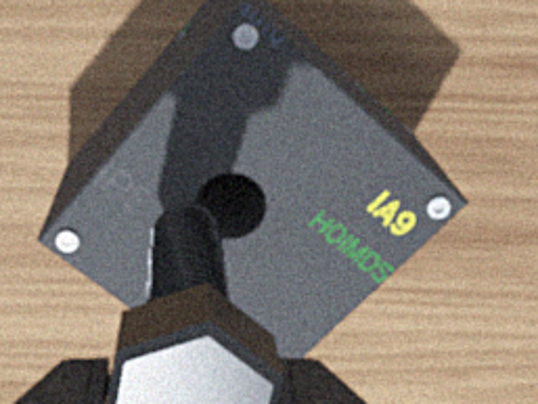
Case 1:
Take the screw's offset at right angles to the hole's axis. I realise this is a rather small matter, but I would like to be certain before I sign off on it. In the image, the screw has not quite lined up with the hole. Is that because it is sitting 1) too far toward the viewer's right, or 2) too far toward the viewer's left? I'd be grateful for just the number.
2
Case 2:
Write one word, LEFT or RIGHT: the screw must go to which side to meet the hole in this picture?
RIGHT
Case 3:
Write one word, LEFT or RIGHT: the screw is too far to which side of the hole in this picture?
LEFT
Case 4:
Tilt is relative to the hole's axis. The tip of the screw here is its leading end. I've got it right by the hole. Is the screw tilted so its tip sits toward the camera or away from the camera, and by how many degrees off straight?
Tip away from the camera, 3°
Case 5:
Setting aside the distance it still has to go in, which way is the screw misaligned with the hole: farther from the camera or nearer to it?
Farther
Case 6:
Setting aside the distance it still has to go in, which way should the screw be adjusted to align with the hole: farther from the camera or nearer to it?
Nearer
